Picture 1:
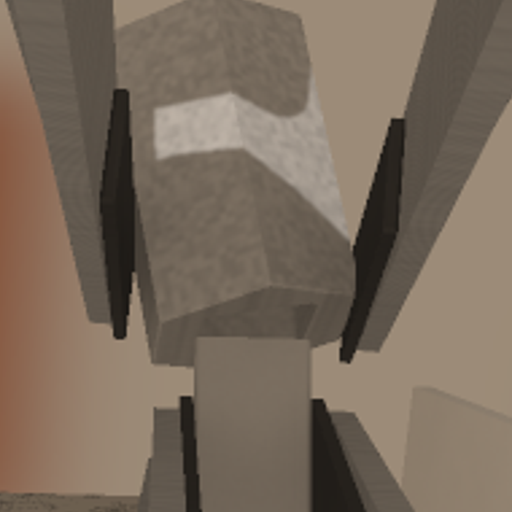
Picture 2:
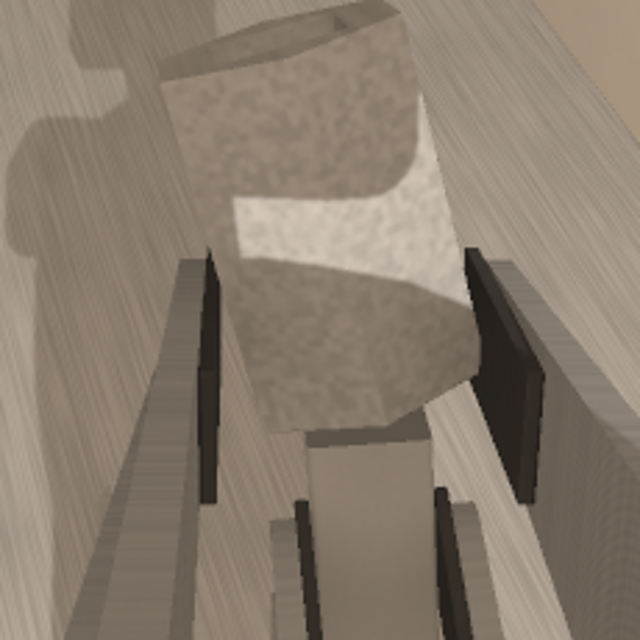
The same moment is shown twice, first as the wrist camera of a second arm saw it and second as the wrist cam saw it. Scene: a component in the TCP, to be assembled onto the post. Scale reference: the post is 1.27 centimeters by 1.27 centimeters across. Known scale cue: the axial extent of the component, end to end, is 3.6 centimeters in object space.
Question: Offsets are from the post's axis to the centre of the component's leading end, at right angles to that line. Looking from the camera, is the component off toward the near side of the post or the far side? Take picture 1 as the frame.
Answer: Far side
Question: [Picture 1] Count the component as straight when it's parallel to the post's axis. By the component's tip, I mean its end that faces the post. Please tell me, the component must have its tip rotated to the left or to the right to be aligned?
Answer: To the left.
